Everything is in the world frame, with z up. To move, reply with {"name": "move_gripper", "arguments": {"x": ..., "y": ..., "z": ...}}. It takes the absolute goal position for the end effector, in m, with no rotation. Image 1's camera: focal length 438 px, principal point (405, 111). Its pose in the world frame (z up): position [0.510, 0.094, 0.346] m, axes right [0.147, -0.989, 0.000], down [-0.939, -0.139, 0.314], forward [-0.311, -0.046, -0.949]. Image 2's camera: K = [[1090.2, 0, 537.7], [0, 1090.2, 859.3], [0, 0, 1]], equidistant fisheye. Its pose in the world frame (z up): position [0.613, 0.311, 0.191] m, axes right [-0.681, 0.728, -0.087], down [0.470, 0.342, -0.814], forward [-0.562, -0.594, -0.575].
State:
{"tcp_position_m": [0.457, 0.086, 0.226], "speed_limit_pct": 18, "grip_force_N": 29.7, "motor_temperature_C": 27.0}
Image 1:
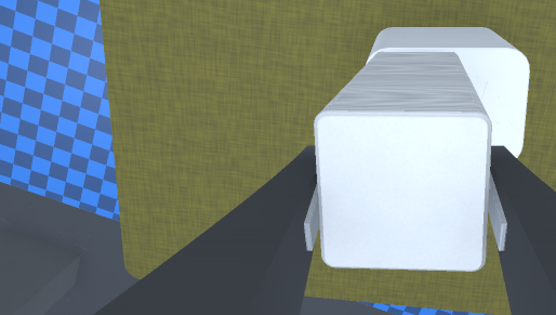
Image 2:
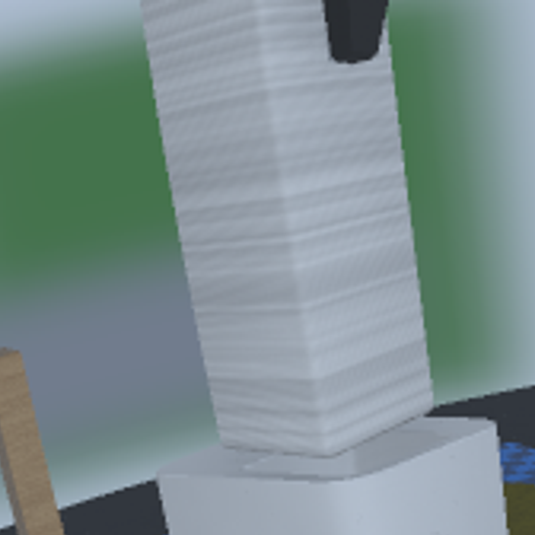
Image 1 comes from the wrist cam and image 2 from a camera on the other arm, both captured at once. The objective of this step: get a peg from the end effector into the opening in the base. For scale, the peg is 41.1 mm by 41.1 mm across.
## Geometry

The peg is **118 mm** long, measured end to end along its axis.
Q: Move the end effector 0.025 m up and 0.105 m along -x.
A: {"name": "move_gripper", "arguments": {"x": 0.352, "y": 0.086, "z": 0.251}}
